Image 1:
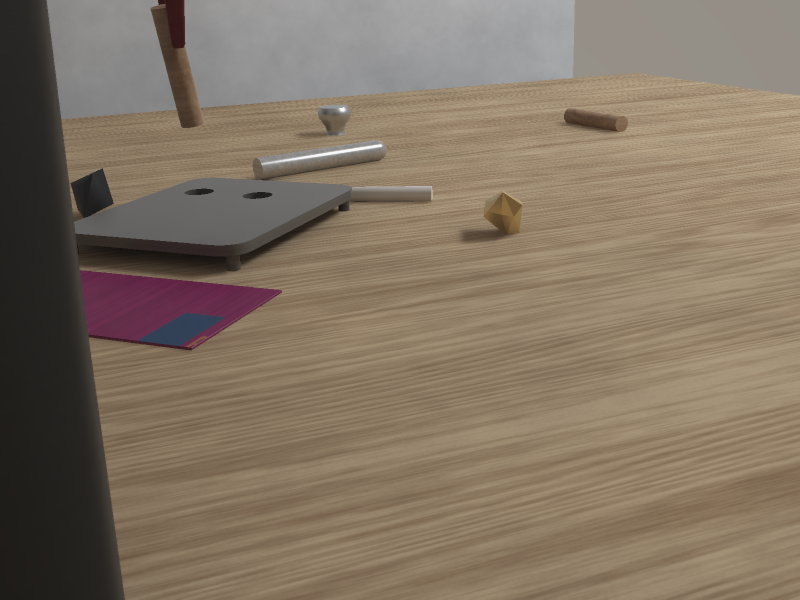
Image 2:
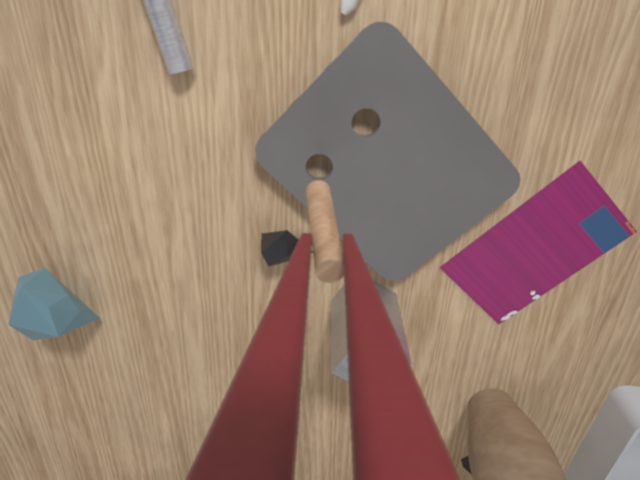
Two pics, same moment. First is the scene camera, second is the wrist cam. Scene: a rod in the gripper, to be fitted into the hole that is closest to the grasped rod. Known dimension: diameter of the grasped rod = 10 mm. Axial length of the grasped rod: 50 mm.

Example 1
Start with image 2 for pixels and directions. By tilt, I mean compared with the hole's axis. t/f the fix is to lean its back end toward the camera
true
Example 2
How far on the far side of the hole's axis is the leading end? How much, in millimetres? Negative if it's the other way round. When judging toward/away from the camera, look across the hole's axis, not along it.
-0.1
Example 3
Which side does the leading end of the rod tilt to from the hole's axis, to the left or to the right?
Left
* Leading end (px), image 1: (192, 124)
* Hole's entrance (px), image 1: (199, 191)
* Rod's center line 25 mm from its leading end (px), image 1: (178, 67)
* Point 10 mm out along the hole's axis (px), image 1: (196, 169)
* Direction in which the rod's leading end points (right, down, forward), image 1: [0.15, 0.87, 0.46]
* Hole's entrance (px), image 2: (319, 167)
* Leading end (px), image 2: (318, 190)
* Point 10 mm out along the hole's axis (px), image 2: (318, 174)
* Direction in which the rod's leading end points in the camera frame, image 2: [-0.08, -0.60, 0.80]
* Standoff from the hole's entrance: 30.0 mm
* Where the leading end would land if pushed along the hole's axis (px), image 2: (319, 167)
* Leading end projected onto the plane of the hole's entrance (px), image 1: (199, 191)
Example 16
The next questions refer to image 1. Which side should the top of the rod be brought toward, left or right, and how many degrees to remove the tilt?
Right, 8°
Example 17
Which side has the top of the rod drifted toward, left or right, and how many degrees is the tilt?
Left, 8°
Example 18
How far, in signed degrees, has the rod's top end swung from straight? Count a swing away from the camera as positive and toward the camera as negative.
-8°
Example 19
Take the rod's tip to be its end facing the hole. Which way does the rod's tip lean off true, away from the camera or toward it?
Away
